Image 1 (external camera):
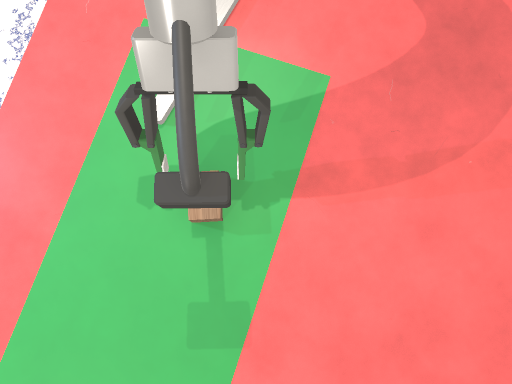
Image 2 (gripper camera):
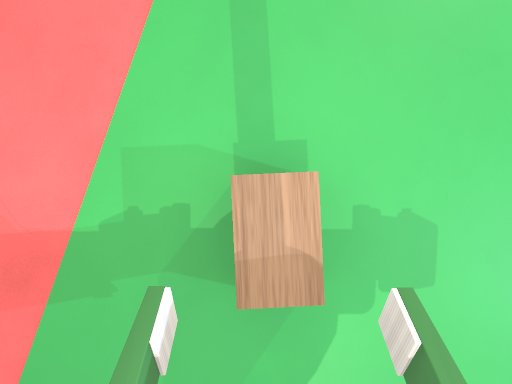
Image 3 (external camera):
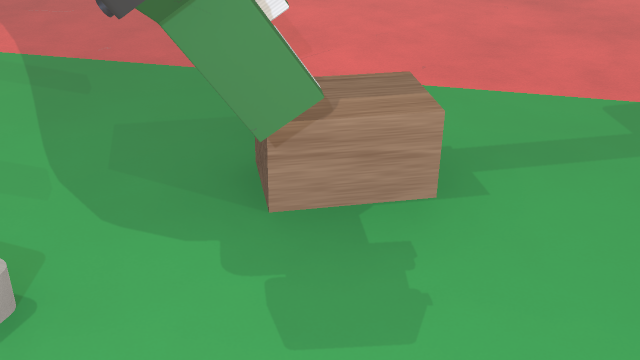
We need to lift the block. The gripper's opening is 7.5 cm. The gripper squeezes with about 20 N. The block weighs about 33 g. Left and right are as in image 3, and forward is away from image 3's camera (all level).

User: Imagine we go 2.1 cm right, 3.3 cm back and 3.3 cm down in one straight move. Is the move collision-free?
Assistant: No
